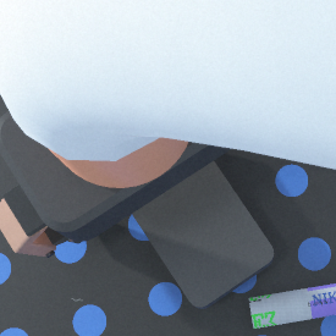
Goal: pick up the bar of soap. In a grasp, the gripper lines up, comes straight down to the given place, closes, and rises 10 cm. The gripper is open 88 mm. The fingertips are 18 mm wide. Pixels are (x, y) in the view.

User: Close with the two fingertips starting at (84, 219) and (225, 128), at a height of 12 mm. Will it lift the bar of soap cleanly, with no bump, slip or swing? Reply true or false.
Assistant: true
